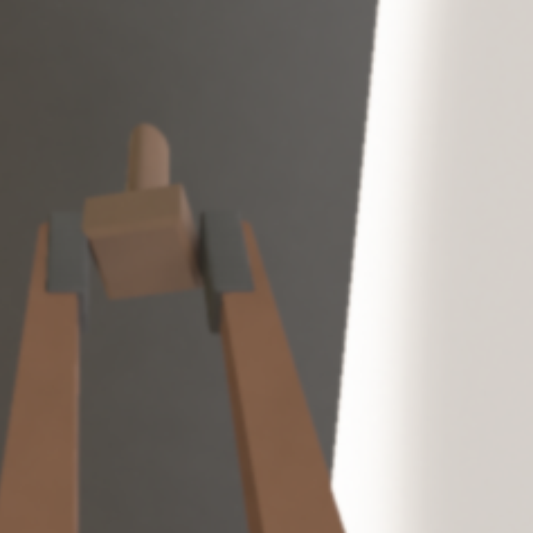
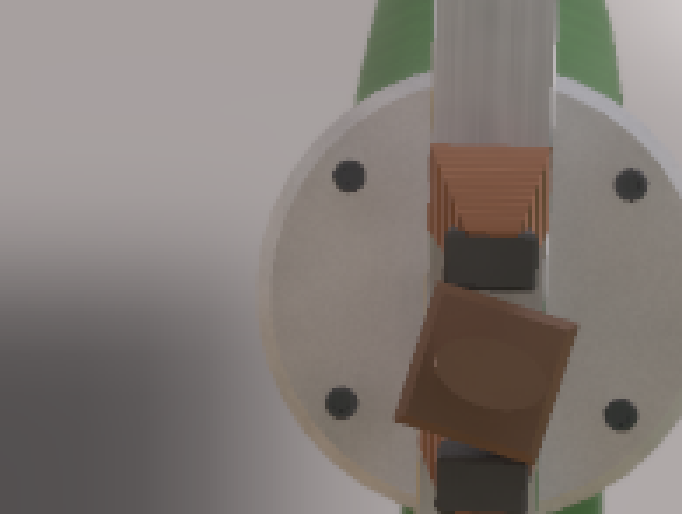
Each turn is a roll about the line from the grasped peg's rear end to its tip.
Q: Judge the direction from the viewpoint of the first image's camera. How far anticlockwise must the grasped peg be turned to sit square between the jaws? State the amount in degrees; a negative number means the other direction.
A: -15
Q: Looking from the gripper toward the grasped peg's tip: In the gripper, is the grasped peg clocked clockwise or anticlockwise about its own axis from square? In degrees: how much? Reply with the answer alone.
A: 15 degrees anticlockwise
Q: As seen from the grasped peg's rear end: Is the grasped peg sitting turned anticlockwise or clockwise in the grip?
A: anticlockwise
